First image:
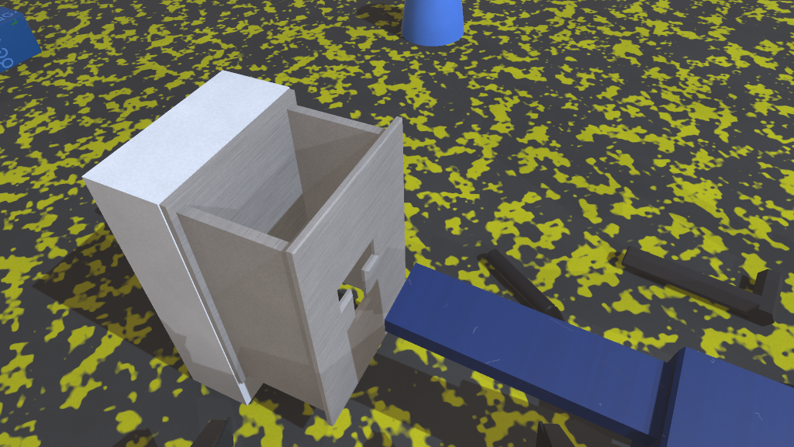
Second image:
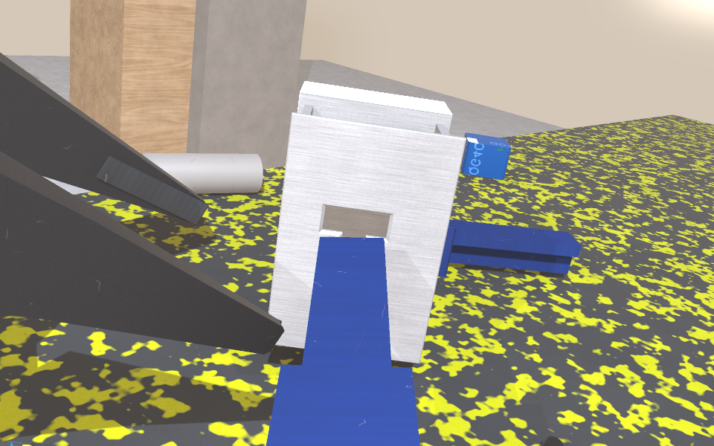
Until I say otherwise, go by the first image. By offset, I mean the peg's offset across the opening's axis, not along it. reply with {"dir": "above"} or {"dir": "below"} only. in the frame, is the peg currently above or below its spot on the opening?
{"dir": "below"}

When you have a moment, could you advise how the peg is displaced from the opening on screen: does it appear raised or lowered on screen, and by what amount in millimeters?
Lowered, 2 mm

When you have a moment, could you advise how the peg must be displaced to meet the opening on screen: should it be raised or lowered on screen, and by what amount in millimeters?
Raised, 2 mm

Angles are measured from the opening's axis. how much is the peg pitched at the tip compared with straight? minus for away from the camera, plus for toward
+3°

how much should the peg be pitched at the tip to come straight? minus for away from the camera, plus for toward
-3°

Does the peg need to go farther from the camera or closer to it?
Closer to the camera, by 2 mm.

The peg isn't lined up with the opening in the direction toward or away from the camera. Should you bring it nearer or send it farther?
Nearer

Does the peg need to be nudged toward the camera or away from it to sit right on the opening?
Toward it

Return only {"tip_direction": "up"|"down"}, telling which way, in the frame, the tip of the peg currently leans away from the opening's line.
{"tip_direction": "up"}

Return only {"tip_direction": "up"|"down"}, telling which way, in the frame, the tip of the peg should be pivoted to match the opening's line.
{"tip_direction": "down"}
